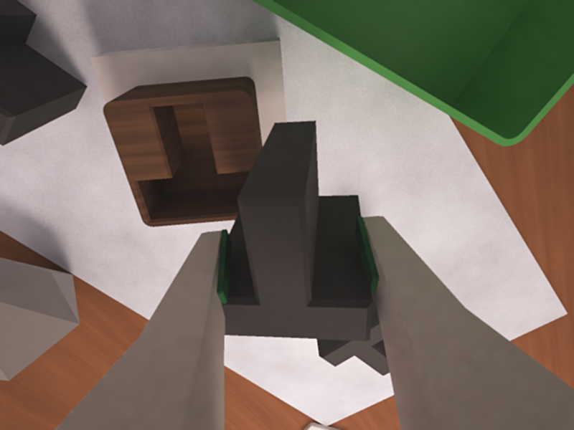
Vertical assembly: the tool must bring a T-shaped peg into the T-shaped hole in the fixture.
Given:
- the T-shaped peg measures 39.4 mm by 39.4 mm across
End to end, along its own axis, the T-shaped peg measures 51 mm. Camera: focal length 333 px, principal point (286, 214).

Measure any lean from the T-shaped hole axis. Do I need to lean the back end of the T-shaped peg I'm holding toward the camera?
Yes.
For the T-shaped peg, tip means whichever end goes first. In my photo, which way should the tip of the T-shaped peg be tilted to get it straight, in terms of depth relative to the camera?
Away from the camera
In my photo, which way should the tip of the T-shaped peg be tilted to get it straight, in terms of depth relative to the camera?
Away from the camera
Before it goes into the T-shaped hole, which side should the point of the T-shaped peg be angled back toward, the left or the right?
It should be angled back toward the left.
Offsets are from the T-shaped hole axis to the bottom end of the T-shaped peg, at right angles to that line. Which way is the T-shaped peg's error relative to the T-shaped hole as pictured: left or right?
Right
